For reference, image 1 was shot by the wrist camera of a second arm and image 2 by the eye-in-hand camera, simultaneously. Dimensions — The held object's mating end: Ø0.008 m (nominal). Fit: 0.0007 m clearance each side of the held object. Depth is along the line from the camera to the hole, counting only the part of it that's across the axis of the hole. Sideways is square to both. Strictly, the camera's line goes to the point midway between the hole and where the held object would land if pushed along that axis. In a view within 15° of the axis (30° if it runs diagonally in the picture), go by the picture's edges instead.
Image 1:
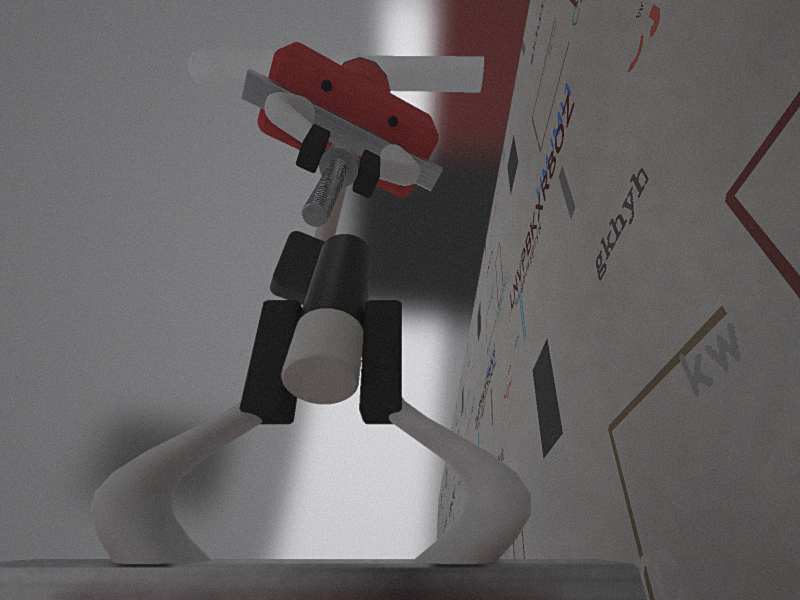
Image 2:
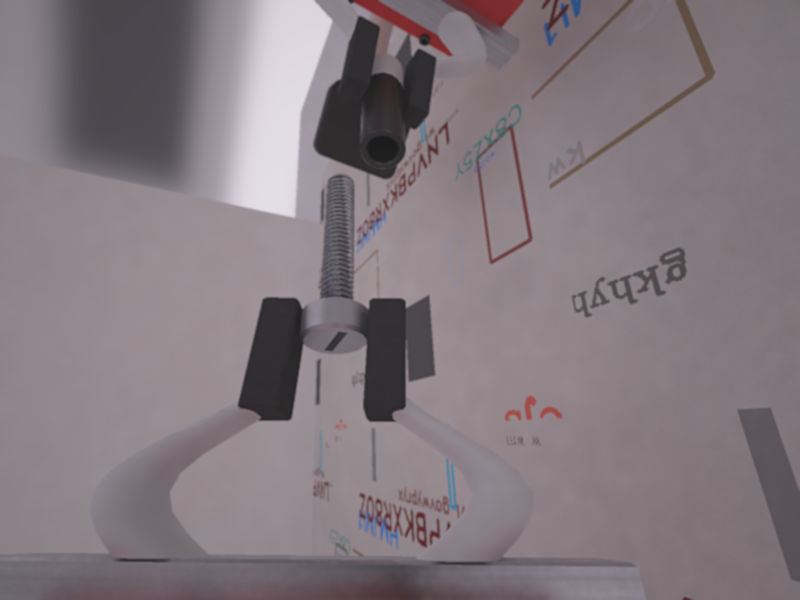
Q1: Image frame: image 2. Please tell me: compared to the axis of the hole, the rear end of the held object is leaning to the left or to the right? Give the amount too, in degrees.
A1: 2° right
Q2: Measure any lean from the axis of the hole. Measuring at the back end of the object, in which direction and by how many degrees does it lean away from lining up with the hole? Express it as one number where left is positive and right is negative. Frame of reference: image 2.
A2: -2°
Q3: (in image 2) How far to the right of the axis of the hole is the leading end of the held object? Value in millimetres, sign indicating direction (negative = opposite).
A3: -12
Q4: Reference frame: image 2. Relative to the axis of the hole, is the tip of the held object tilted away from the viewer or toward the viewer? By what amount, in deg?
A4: 0°
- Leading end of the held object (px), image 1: (314, 215)
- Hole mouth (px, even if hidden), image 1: (346, 256)
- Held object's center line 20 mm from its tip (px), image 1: (327, 190)
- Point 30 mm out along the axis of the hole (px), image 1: (356, 209)
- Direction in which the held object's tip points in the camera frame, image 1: [-0.04, 0.61, -0.79]
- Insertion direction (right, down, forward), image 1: [0.00, 0.62, -0.79]
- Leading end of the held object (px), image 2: (340, 183)
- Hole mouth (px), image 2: (382, 150)
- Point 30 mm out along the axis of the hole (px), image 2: (382, 224)
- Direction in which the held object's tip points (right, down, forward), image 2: [-0.06, -0.86, 0.51]
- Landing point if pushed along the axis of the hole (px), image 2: (343, 150)
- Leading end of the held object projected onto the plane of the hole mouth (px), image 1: (304, 239)
